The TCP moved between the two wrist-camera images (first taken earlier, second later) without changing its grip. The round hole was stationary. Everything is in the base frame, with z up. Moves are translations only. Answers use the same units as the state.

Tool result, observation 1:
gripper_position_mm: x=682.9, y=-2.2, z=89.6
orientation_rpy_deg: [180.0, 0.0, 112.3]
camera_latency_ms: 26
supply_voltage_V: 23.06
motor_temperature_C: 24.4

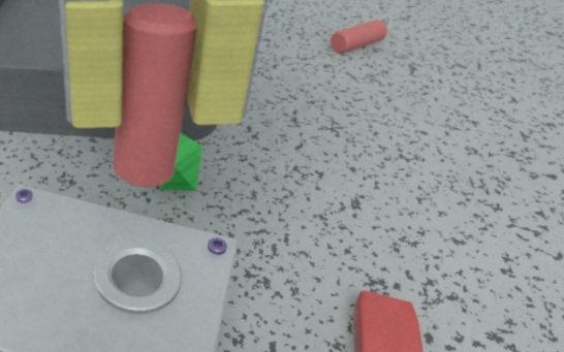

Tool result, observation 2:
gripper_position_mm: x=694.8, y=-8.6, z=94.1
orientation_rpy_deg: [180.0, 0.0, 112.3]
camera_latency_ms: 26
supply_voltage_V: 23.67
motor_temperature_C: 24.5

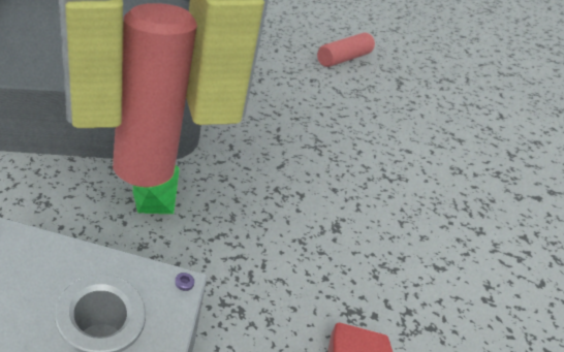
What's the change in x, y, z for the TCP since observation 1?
x=11.9, y=-6.4, z=4.5

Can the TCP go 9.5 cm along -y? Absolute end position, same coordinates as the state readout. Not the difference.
x=694.8, y=-103.6, z=94.1
